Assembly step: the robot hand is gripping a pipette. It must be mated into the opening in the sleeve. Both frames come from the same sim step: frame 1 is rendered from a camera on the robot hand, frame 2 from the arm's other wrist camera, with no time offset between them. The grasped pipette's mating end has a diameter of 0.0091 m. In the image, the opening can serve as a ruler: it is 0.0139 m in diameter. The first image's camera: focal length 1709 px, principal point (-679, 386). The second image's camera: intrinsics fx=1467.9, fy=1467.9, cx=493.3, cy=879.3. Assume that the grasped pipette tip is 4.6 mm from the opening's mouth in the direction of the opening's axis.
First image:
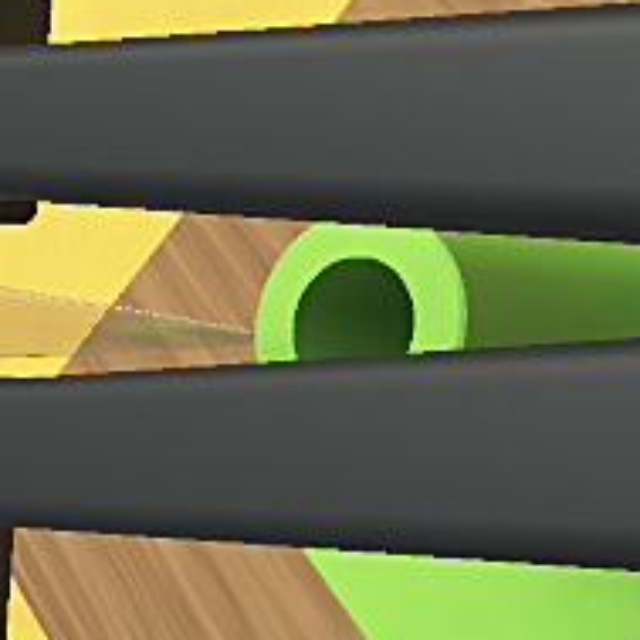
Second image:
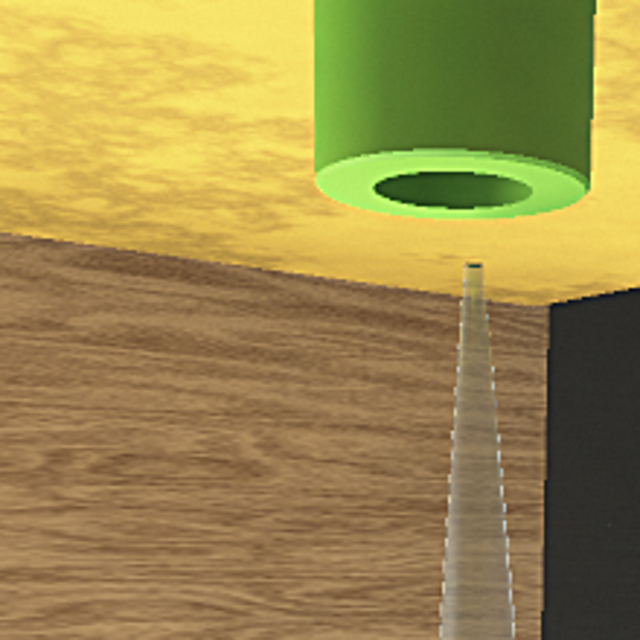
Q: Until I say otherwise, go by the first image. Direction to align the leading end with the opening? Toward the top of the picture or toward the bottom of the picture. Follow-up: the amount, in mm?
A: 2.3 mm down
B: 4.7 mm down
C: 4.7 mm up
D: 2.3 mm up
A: D
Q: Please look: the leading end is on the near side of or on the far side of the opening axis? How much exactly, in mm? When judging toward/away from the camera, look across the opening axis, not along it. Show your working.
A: The first image: leading end at (246, 338), opening at (351, 325)
The second image: leading end at (474, 265), opening at (453, 191)
Let g be the gap along the axis, d the offset away from the first image's camera, and s the offset downward in the first image
s ≈ 2.3 mm
In the first image it looks 9.0 mm out along the axis: 0.66 g + 0.75 d - 0.01 s = 9.0
In the second image it looks 6.2 mm out along the axis: 0.98 g + 0.21 d + 0.01 s = 6.2
Solving: g = 4.6 mm, d = 8.0 mm
Answer: far side, 8.0 mm
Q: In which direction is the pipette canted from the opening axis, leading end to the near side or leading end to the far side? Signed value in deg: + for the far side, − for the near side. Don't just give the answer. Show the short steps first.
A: If it were straight, the pipette would be seen about 44° from end-on
It's seen about 42° from end-on
Its tail end leans 44 - 42 = 2° to the near side, so its leading end points to the far side
Answer: 2
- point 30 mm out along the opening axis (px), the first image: (109, 301)
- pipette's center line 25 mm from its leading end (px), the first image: (54, 326)
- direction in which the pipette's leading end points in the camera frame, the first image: [0.94, 0.04, 0.34]
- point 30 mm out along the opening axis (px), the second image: (450, 546)
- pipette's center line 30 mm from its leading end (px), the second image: (476, 595)
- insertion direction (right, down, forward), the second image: [0.02, -0.97, -0.22]
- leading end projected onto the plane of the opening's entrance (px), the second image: (474, 212)
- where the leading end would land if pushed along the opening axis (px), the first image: (280, 341)
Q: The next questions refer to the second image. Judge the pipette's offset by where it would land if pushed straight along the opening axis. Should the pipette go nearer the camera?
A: Yes
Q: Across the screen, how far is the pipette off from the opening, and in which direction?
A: 1.9 mm to the right
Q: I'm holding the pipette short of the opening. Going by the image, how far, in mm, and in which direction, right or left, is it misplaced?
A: 1.9 mm, right
